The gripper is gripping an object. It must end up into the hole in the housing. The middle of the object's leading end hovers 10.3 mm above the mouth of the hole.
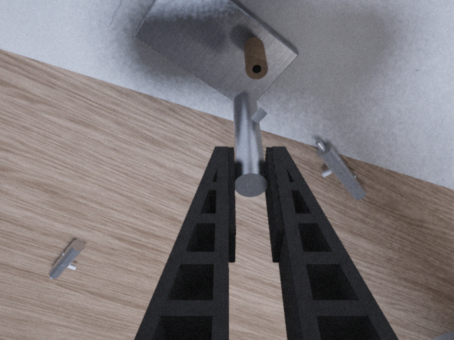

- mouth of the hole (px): (256, 69)
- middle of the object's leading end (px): (244, 94)
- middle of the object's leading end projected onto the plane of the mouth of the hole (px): (243, 82)
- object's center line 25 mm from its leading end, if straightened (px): (246, 129)

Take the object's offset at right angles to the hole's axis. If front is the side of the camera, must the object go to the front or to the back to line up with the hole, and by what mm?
To the front, 5 mm.

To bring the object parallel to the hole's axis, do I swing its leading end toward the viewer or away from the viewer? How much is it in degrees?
0.0°

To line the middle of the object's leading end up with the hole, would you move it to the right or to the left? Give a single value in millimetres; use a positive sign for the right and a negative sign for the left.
6

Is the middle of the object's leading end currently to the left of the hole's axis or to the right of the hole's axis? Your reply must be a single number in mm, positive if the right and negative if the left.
-6
